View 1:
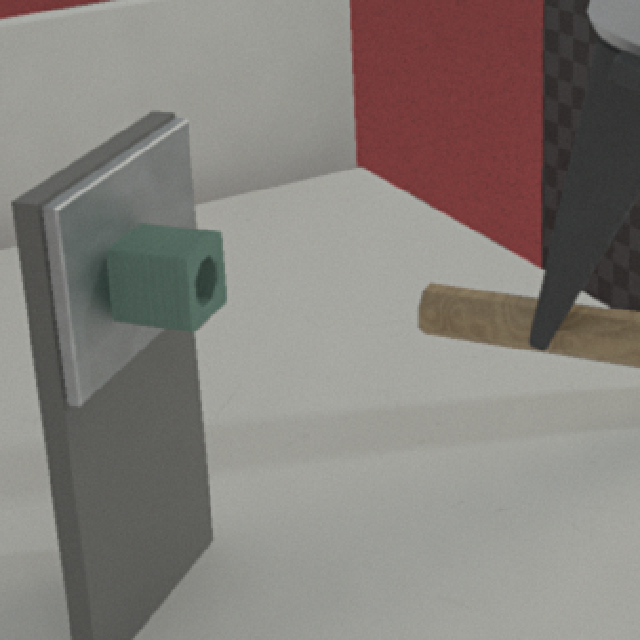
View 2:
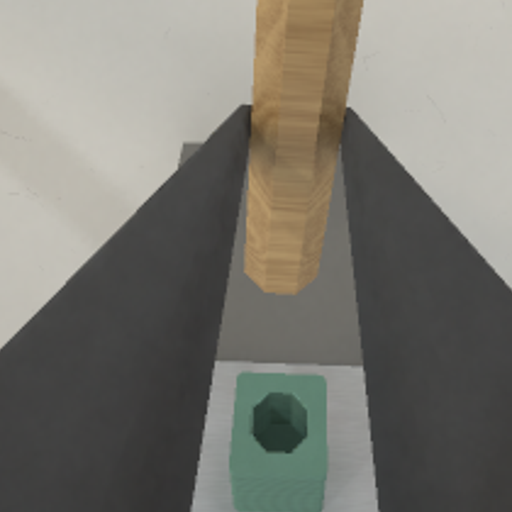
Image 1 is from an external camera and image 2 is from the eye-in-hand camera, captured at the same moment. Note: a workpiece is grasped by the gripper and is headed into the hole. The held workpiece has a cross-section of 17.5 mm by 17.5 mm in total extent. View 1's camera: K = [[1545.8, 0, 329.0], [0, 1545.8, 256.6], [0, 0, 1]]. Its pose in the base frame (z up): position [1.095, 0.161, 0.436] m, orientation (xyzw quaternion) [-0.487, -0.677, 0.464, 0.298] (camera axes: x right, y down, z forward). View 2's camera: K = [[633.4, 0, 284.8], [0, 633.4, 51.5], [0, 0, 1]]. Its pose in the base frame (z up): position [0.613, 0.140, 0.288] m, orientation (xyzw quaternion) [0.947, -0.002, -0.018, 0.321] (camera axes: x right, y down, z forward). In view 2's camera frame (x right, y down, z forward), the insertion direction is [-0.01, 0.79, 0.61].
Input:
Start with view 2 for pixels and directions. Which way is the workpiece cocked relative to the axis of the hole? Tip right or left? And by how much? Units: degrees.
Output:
left, 3.2°

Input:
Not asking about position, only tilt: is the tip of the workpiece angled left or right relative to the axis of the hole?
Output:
left

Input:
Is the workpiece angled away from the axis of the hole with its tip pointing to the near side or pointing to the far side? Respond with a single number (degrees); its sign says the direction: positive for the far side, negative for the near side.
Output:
0.2

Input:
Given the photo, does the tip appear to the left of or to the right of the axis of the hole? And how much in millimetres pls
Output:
left, 0.1 mm
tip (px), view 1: [427, 308]
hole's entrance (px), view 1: [207, 281]
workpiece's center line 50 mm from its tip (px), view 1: [559, 328]
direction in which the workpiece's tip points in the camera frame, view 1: [-0.91, -0.13, 0.41]
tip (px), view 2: [281, 260]
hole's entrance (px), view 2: [279, 420]
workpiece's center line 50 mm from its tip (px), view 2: [297, 110]
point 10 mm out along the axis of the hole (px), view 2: [280, 407]
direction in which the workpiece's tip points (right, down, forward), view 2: [-0.07, 0.79, 0.61]
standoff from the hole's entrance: 89.0 mm
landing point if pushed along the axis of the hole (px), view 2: [279, 420]
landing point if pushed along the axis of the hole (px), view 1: [207, 281]
